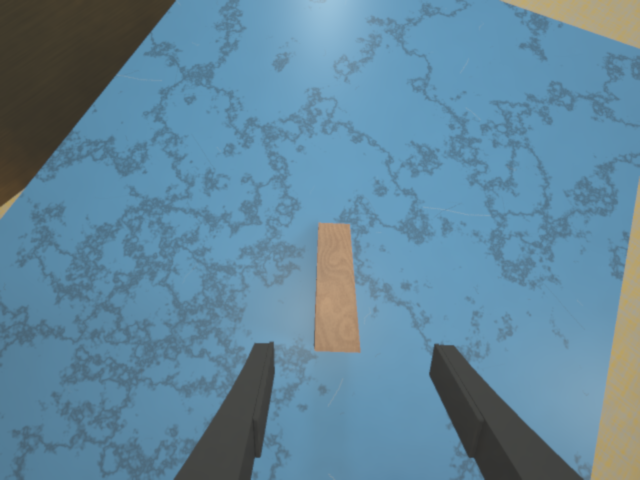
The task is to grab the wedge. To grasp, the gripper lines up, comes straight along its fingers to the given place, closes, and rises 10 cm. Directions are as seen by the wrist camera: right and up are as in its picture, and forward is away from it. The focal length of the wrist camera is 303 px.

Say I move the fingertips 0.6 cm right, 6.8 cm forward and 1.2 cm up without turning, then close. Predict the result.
It's held firmly, and lifts cleanly.

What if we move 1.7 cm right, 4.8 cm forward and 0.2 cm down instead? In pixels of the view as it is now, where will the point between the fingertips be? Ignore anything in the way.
[375, 326]

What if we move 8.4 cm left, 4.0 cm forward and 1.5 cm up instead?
[185, 300]

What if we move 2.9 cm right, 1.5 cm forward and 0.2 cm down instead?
[414, 349]

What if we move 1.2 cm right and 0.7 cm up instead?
[385, 340]

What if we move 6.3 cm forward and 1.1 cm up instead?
[341, 298]

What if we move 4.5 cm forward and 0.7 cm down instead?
[343, 338]

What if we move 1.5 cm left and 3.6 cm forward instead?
[316, 331]

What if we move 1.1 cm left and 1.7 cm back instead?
[326, 378]
